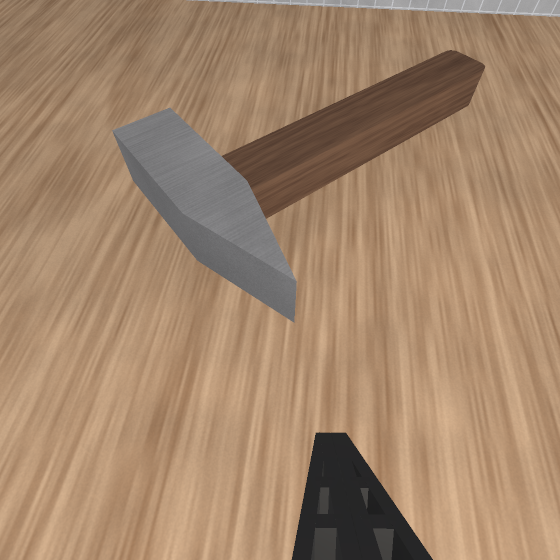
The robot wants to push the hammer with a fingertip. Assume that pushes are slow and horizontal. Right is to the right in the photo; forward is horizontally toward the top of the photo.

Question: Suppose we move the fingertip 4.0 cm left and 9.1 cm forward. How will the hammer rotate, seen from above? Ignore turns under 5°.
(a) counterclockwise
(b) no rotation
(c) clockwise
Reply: a

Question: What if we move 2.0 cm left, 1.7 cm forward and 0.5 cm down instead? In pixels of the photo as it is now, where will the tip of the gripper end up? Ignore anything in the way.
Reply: (265, 389)

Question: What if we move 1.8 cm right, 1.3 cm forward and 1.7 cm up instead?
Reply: (398, 377)

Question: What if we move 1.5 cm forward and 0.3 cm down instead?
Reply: (326, 394)
